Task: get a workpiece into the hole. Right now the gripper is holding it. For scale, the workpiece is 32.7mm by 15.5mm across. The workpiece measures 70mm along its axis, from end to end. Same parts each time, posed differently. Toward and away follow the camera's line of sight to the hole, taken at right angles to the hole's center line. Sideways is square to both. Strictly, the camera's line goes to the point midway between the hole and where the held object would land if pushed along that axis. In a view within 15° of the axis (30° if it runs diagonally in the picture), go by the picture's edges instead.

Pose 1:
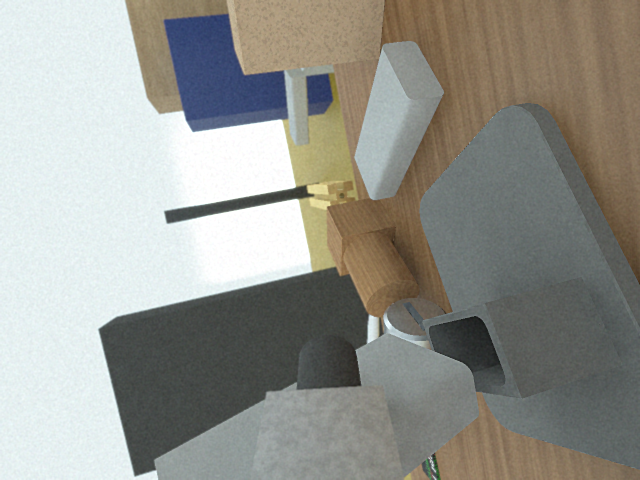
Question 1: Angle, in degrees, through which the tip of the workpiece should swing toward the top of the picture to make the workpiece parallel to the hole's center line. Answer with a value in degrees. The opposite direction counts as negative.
-12

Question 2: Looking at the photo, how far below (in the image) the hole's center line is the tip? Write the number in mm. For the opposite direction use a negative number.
2.2

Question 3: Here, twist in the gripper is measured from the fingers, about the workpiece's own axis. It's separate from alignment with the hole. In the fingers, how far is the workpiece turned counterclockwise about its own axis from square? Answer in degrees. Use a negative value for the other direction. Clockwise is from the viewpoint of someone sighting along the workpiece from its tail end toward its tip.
12

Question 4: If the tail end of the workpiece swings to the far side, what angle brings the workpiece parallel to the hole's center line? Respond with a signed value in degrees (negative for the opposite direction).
14

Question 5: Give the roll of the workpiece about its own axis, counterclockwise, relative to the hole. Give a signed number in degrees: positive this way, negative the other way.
-26

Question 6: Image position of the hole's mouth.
(460,351)

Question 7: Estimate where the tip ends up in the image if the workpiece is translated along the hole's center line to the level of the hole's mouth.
(455,362)

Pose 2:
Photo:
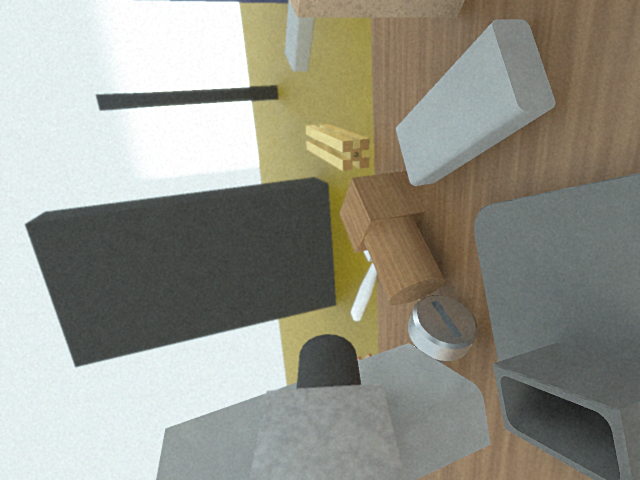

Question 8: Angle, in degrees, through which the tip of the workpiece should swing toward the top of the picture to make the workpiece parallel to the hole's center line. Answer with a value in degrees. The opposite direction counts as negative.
-3

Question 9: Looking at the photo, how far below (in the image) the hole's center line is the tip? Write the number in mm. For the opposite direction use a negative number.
-16.2

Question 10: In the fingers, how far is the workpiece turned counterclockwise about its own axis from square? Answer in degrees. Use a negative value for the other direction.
14

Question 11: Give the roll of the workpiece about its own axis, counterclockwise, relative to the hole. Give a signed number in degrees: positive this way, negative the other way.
-7

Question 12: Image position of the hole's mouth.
(550,421)

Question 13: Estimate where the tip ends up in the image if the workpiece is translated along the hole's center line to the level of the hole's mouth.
(522,360)

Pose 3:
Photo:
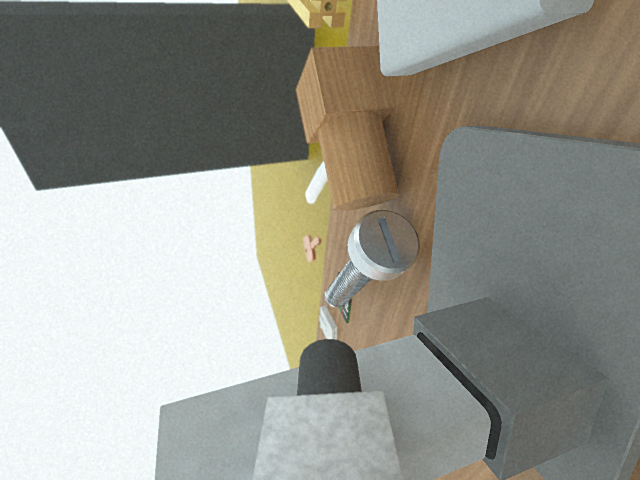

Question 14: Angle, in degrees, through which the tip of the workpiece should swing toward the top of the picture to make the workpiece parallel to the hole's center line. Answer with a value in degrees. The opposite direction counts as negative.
0

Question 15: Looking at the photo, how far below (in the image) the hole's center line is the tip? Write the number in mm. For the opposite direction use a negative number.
-0.3

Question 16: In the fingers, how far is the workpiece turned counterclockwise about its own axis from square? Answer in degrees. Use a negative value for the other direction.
-4

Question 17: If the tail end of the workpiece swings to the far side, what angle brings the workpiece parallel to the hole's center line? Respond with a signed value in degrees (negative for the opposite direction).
0

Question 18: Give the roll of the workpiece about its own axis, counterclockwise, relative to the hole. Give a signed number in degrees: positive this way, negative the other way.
0

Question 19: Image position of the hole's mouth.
(450,388)

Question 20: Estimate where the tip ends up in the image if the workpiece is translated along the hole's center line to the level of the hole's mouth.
(451,387)

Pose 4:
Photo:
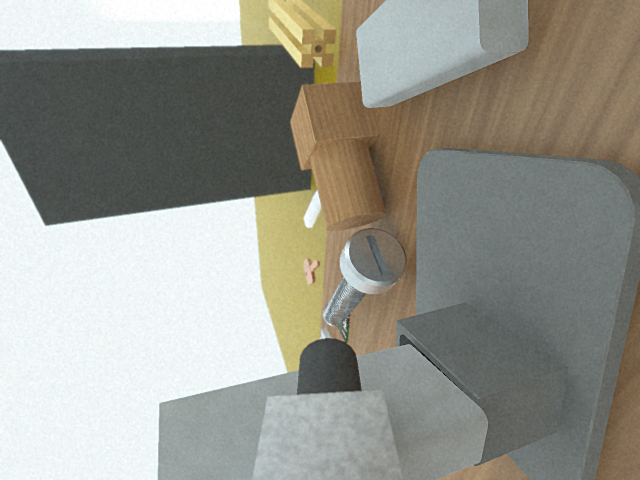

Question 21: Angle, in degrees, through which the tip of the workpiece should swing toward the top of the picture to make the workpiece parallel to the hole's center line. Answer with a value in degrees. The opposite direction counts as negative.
1

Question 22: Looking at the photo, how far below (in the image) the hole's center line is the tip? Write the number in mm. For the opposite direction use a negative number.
3.7

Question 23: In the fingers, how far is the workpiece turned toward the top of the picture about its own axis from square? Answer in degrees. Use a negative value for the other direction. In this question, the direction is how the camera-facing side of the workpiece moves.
0

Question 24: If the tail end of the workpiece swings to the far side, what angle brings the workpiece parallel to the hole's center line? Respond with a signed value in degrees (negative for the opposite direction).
6

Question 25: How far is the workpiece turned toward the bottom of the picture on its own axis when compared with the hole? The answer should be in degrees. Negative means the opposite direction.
1

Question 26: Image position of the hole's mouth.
(429,384)

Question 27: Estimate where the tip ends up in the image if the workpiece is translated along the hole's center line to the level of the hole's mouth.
(443,394)

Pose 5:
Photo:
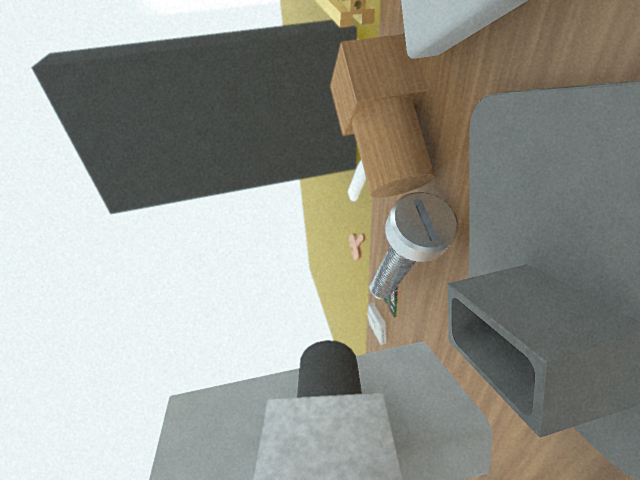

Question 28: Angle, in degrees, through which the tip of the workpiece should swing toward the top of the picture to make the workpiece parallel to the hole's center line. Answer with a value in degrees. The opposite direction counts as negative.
2

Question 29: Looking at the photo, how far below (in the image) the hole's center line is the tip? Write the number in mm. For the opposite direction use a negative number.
8.9

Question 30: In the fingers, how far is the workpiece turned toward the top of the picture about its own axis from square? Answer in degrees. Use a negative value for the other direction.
0

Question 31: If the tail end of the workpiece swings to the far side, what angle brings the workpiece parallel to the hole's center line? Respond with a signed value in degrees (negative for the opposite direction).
2

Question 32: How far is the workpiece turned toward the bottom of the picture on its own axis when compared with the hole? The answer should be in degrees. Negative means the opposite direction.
0

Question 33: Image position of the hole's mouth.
(486,349)

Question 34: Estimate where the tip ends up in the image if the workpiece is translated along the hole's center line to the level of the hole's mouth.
(497,384)

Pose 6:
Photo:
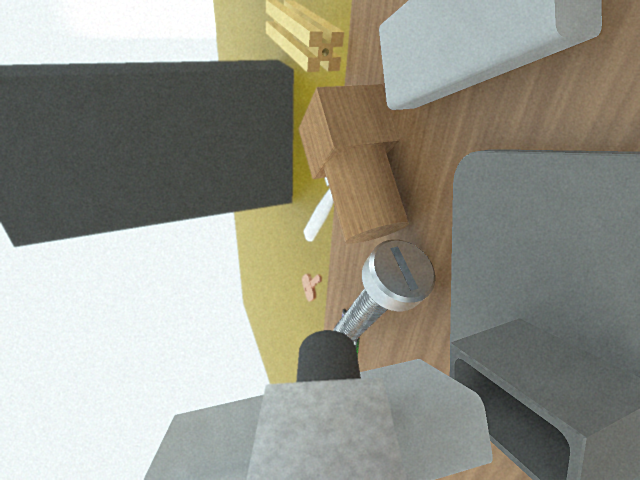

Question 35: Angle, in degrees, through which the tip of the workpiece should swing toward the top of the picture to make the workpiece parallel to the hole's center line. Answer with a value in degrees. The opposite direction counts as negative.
7

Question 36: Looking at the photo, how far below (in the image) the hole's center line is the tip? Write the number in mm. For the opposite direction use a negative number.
-7.6

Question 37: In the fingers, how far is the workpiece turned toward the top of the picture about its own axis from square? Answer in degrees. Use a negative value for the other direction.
21

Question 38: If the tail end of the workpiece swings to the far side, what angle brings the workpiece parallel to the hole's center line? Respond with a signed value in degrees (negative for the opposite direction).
-6

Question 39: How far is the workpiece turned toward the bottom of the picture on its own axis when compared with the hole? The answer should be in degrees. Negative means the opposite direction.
-18

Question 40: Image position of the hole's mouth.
(501,417)

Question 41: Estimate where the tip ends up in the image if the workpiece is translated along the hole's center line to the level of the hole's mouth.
(479,390)

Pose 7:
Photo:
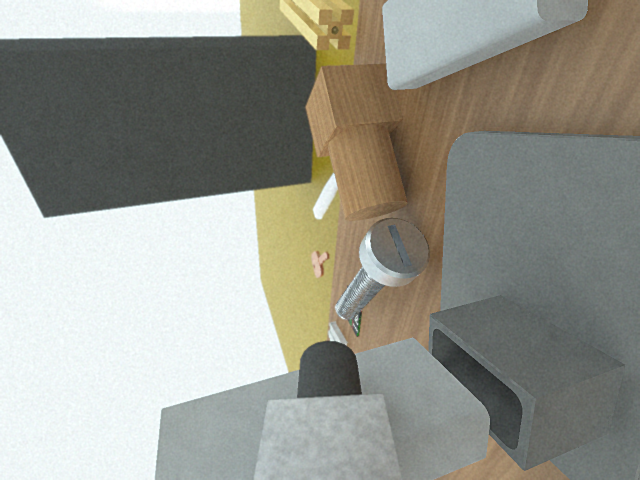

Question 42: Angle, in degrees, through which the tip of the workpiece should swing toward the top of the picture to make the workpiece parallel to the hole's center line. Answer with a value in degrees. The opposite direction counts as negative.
0

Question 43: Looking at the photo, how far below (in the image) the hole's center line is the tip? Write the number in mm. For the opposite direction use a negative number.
0.0

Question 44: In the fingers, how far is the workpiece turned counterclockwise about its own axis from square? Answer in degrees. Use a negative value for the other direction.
0

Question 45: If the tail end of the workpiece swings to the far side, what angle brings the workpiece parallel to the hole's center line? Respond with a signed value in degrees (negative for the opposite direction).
0

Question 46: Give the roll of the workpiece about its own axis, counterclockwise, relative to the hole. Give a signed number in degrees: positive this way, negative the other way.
0

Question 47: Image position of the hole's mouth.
(469,382)

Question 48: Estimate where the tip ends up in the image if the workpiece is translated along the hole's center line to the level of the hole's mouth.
(469,382)

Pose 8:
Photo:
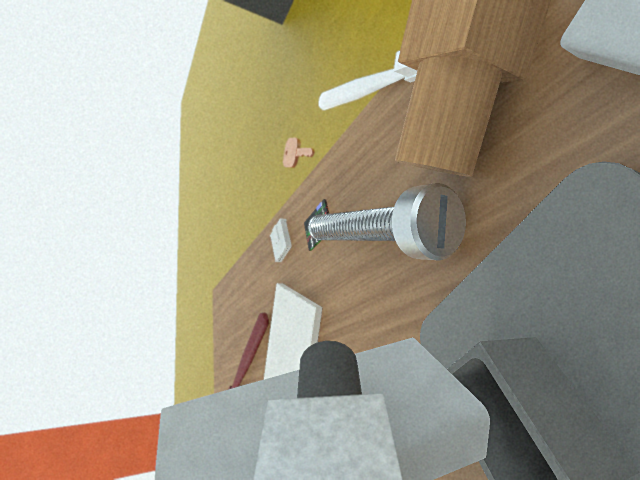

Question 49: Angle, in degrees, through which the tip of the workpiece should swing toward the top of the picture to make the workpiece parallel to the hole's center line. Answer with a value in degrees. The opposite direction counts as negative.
-6

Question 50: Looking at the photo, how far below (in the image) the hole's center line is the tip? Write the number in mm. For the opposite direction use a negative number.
-11.0

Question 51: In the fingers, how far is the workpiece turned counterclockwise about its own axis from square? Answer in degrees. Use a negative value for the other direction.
0

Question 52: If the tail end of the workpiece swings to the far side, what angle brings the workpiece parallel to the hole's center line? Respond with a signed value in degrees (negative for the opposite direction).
-19

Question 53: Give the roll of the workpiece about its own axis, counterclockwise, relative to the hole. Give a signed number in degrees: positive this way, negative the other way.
28

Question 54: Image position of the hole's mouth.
(494,428)

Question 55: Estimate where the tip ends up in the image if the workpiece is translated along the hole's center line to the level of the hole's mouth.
(472,386)
